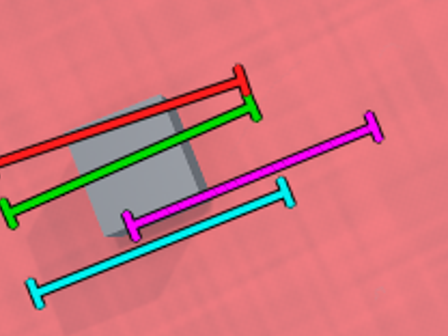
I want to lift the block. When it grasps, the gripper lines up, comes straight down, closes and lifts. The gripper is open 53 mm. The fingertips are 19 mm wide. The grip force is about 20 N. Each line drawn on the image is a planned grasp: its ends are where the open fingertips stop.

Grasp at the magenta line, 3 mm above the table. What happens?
A finger hits the block on the way in.
